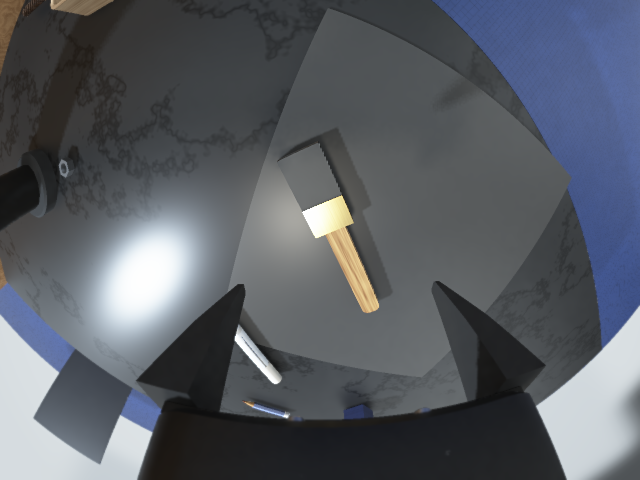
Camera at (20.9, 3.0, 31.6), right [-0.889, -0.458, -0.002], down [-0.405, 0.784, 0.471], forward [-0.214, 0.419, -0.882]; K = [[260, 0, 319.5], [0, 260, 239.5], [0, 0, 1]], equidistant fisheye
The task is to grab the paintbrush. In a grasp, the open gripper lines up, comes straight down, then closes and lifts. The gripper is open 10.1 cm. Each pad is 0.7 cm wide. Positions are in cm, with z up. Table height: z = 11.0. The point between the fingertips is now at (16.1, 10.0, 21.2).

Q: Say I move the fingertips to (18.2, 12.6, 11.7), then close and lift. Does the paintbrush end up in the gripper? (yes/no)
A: yes

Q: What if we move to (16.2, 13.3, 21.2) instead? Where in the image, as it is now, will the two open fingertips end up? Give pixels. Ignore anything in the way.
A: (229, 324) and (396, 325)

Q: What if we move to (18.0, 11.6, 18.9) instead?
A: (219, 271) and (381, 271)

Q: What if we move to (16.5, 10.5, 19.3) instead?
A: (243, 272) and (412, 270)

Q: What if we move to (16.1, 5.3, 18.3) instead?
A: (287, 195) and (460, 198)
